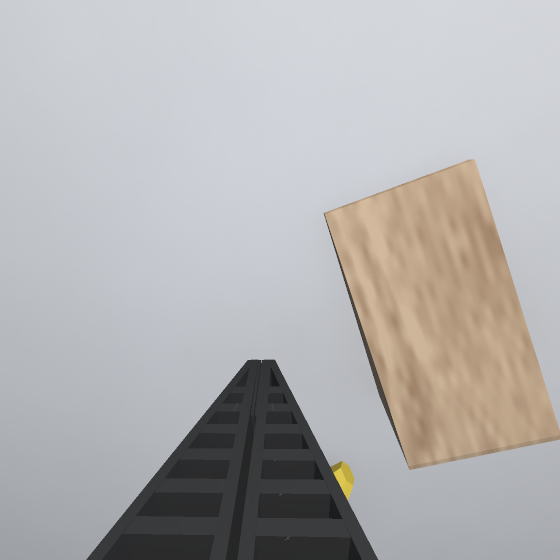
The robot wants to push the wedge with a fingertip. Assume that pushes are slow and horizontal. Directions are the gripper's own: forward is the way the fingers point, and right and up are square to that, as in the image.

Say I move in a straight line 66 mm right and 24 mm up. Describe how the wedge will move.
It slides, and turns clockwise by about 20° (seen from above).

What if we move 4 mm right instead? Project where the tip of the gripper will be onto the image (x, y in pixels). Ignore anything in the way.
(273, 375)
